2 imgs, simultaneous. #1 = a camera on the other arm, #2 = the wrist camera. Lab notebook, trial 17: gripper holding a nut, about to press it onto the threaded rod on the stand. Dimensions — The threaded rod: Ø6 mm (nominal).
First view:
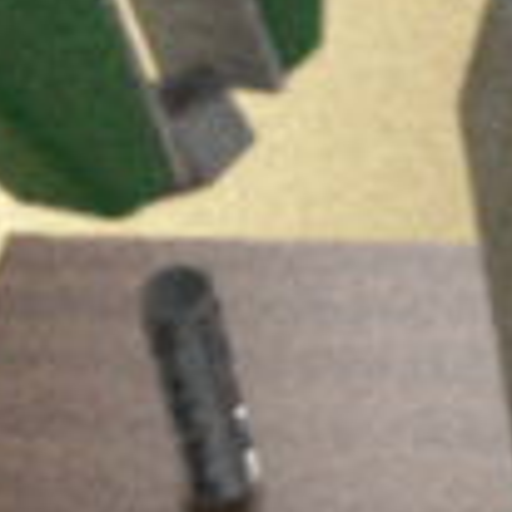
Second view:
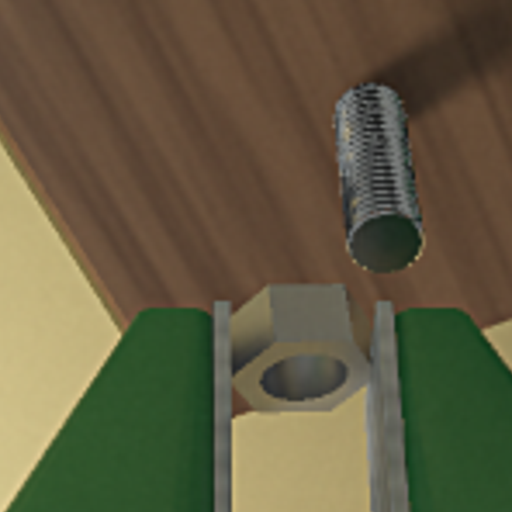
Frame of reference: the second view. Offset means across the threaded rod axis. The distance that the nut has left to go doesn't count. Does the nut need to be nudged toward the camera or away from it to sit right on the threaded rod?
Toward it
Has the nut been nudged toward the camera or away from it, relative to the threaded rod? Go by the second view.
Away from it
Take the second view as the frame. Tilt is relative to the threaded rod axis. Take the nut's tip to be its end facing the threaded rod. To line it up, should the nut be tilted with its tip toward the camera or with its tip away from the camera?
Tilt it 20° with its tip away from the camera.
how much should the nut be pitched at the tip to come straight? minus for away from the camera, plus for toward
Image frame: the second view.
-20°
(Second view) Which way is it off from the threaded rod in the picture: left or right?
Left
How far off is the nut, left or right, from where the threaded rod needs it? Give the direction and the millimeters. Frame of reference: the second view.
7.2 mm left
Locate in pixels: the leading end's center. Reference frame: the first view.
(194,161)
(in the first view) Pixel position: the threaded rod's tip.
(175,291)
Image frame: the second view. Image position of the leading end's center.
(295,319)
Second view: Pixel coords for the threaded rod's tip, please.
(385,244)
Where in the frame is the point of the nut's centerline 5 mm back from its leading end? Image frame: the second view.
(304,376)
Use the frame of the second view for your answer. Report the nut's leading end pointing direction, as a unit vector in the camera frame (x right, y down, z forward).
[-0.10, -0.86, 0.50]
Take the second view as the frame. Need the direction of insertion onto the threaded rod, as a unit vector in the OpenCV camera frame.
[-0.01, -0.65, 0.76]
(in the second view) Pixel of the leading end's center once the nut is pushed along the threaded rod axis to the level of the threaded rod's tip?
(293,269)
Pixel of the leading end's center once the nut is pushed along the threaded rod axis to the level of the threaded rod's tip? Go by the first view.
(209,226)
